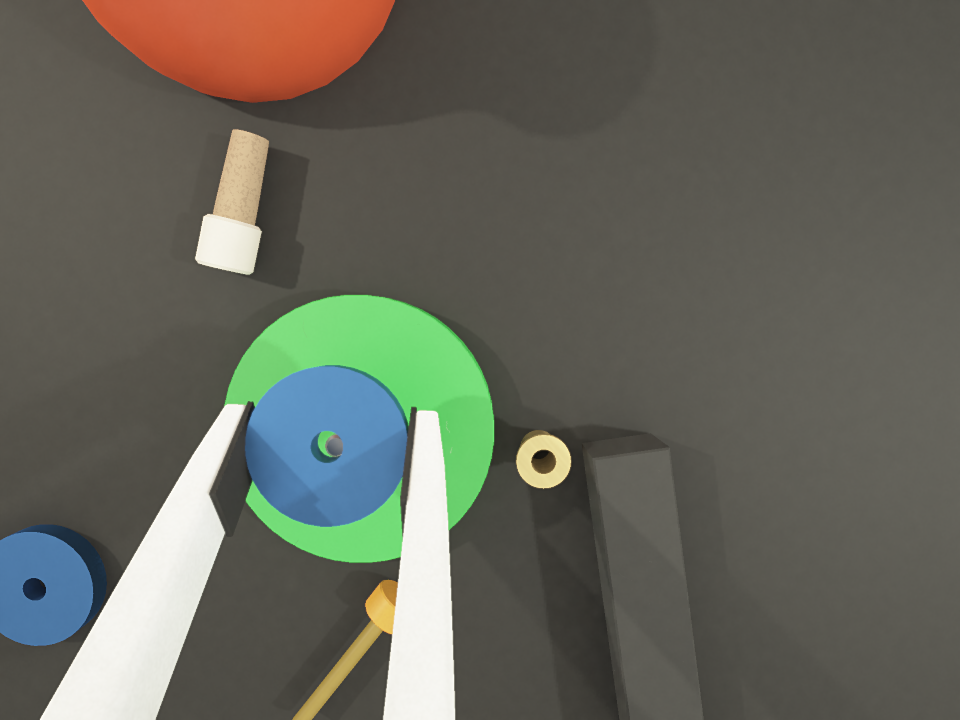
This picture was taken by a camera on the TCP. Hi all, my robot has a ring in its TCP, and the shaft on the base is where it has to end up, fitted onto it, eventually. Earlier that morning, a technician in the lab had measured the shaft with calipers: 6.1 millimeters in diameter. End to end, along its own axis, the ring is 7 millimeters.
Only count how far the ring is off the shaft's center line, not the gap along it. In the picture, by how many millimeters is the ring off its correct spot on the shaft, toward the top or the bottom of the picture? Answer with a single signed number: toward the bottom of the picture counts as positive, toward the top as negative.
-2.1 mm
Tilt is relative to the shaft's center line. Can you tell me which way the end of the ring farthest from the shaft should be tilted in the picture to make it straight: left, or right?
Left
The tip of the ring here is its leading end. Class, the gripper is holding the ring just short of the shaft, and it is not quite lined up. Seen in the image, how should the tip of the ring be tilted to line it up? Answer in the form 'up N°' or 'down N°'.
up 2°
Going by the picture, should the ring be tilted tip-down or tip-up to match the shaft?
tip-up
